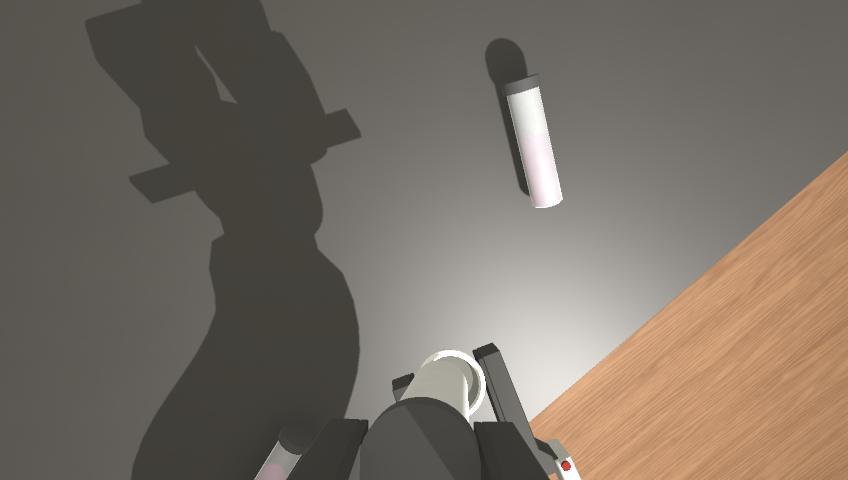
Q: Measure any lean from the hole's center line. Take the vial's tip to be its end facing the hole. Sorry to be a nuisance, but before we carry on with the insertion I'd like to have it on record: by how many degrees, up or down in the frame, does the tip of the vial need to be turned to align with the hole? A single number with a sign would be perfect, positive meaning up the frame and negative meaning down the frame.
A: -6°

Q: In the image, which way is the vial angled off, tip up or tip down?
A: Tip up

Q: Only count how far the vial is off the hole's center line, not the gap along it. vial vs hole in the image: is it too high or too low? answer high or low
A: low

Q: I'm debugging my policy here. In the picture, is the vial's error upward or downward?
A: Downward

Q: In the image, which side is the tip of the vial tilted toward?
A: Right

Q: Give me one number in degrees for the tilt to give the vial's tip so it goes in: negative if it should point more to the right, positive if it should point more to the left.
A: +3°

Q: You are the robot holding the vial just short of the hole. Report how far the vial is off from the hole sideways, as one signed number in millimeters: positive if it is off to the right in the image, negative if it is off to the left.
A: -4.9 mm

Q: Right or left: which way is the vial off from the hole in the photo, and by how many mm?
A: Left, 4.9 mm
